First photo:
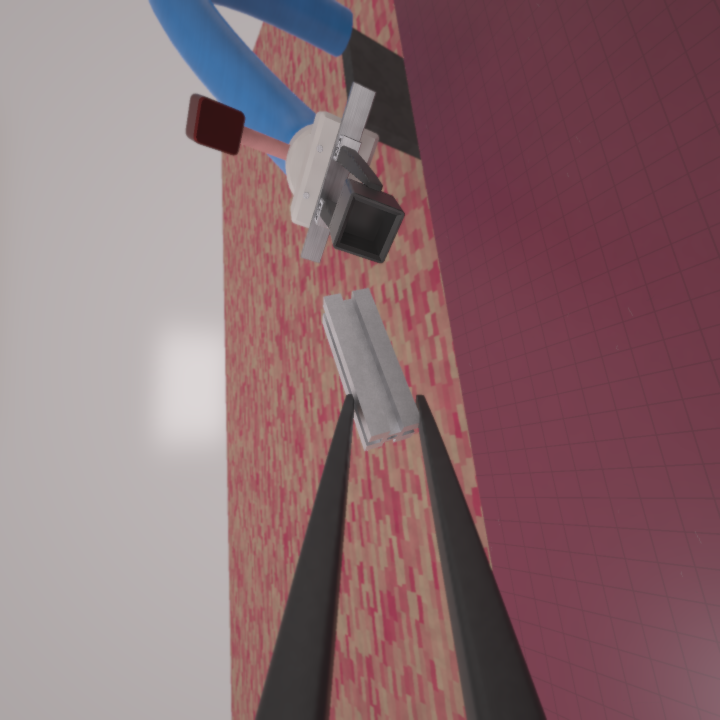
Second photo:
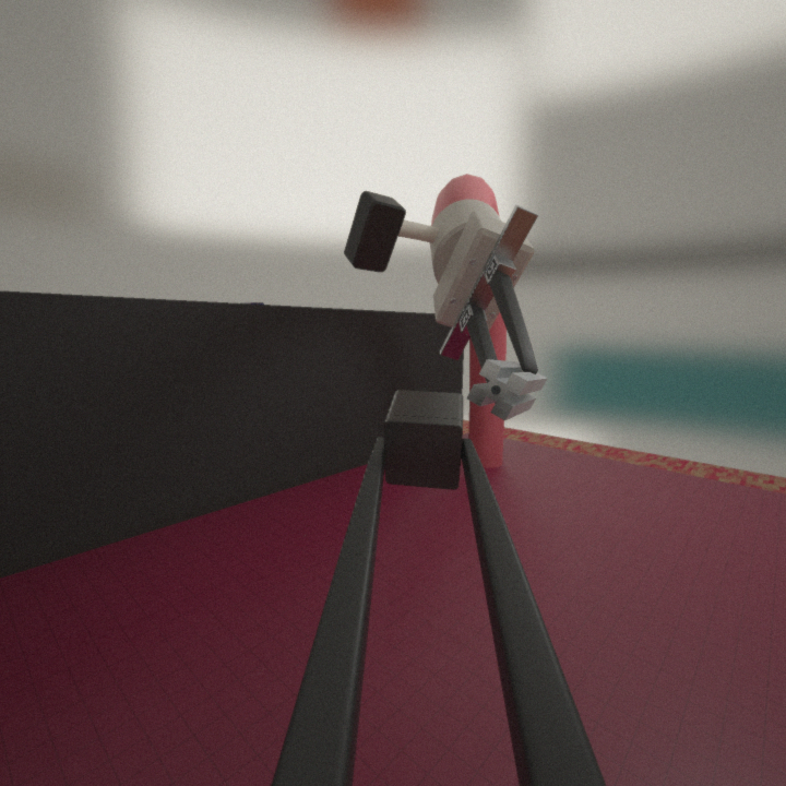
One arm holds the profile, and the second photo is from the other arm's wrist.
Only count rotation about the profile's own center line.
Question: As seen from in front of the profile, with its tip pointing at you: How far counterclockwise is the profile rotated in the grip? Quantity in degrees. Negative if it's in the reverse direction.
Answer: 8
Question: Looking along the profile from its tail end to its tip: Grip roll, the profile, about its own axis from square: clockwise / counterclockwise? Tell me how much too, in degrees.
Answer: clockwise, 8°
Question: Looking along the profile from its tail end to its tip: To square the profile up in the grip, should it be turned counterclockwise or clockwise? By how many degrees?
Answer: counterclockwise, 8°
